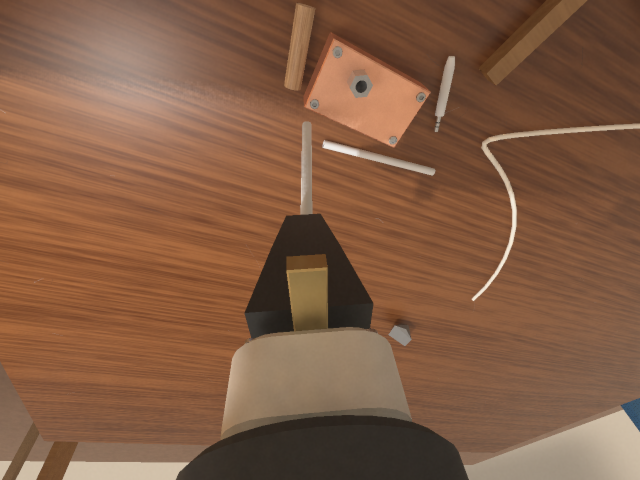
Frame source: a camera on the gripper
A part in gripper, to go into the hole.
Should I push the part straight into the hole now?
Not yet. Tilt the part's tail end 7° to the right and 11° nearer to the camera, pivoting on its leading end. Move the part 41.9 mm to the right and 11.4 mm nearer to the camera. Then guide it straight in.
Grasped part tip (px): (306,125)
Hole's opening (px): (361,86)
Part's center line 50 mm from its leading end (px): (306,176)
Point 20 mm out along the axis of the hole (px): (367,97)
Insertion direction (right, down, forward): [-0.07, -0.68, 0.73]
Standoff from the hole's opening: 2.1 mm
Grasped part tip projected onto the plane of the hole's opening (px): (306,124)
